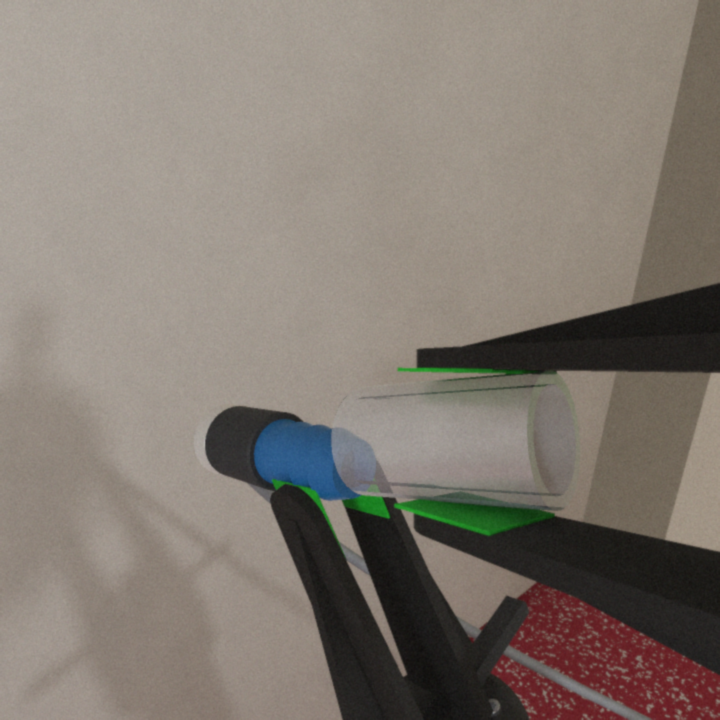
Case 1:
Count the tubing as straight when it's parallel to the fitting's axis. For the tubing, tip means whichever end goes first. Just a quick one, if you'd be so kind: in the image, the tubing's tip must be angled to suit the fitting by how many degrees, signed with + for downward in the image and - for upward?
-8°
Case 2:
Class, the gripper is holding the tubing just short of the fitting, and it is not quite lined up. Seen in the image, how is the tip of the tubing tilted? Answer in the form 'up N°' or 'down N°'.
down 8°
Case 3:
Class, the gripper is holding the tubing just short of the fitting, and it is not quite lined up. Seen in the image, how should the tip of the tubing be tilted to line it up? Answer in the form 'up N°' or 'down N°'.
up 8°
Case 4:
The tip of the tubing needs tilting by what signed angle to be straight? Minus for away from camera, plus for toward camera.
-5°
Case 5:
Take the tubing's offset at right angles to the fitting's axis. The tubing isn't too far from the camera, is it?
No, it isn't.
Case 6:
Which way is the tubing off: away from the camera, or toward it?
toward
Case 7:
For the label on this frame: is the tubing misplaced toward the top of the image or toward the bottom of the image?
Top
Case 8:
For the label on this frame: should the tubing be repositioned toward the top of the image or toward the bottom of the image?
Bottom
